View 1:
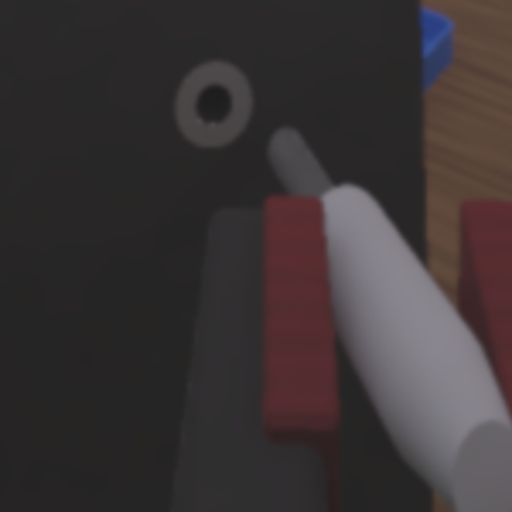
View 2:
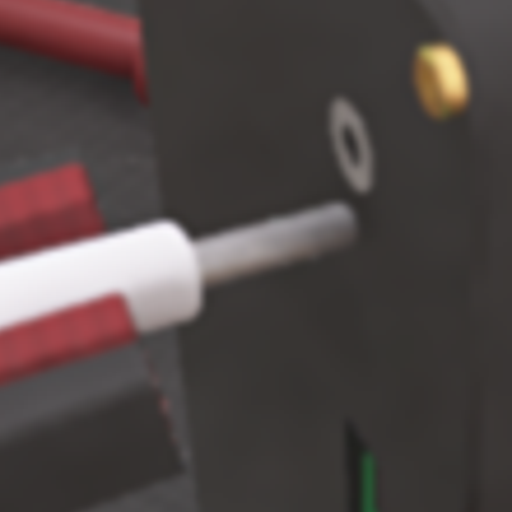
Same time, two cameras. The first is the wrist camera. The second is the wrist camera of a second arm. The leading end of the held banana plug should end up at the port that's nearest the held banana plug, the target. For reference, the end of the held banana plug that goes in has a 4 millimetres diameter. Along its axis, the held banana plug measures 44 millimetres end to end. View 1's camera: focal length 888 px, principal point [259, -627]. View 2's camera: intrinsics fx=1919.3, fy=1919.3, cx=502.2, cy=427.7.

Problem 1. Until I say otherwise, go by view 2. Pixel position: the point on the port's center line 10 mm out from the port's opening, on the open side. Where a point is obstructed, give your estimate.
[252, 173]
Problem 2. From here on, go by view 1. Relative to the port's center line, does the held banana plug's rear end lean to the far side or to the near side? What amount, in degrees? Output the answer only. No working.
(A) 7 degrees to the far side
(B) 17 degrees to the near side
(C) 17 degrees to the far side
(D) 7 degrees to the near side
D
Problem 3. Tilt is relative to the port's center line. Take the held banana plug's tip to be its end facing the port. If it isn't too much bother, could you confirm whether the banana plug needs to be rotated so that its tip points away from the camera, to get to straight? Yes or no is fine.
No
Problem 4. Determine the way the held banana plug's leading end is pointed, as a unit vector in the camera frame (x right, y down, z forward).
[-0.28, 0.30, 0.91]
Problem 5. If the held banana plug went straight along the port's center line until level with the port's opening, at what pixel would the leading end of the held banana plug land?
[278, 124]
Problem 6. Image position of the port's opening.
[213, 104]
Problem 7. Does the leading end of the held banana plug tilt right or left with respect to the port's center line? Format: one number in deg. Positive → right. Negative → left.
-10
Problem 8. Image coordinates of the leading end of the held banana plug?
[283, 147]
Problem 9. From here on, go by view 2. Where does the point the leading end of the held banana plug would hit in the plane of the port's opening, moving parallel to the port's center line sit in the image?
[386, 213]
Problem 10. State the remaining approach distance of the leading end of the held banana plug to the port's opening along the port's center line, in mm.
4 mm
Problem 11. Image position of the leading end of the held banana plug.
[349, 224]
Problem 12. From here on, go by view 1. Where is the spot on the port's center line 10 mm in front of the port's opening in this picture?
[222, 167]
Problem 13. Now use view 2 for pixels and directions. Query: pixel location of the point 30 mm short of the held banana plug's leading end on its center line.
[49, 306]
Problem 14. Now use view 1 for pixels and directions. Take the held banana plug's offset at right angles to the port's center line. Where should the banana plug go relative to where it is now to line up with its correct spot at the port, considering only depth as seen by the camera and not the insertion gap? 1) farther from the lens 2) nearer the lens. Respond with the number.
2
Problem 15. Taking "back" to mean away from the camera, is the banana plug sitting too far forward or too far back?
too far back
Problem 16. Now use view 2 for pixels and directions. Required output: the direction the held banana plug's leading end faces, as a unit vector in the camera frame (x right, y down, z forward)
[0.79, -0.28, 0.54]
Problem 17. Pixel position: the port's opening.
[351, 145]
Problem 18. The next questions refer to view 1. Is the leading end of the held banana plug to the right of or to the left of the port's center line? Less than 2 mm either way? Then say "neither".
right
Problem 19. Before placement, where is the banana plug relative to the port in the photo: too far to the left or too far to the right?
It's too far to the right.
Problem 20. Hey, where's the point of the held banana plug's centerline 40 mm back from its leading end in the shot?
[458, 427]
